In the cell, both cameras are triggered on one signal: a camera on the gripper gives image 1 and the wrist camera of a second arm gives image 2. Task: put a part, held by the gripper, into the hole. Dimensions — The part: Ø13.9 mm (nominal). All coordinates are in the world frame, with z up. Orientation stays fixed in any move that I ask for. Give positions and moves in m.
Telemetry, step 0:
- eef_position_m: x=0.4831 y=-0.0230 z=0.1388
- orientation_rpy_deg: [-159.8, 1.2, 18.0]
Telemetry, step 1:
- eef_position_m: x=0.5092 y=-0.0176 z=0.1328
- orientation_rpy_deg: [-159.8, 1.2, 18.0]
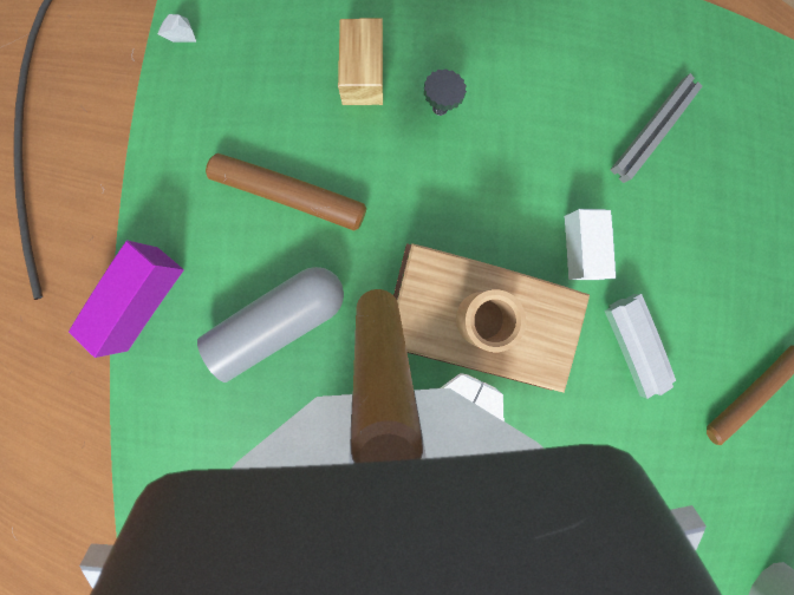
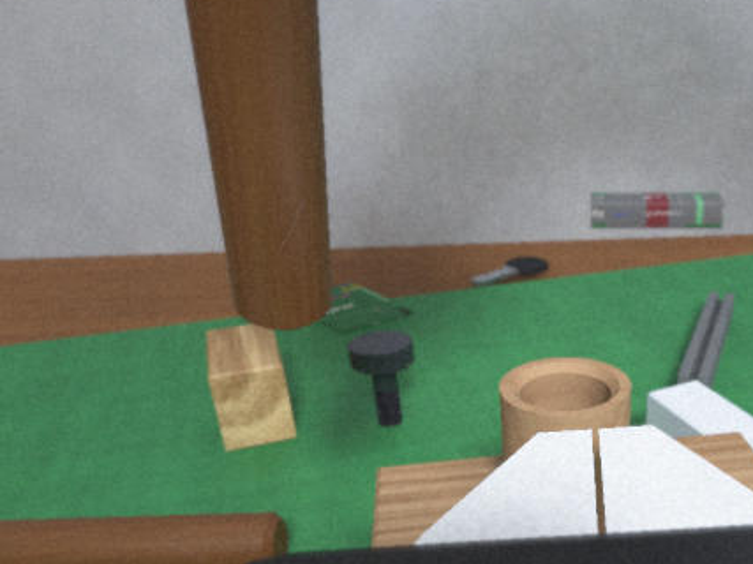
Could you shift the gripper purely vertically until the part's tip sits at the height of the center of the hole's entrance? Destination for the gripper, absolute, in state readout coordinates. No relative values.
x=0.5092 y=-0.0176 z=0.1127

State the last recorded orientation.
[-159.8, 1.2, 18.0]

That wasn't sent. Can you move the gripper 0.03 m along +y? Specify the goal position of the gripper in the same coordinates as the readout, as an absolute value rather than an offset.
x=0.5092 y=0.0124 z=0.1328

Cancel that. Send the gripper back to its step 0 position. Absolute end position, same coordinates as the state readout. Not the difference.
x=0.4831 y=-0.0230 z=0.1388
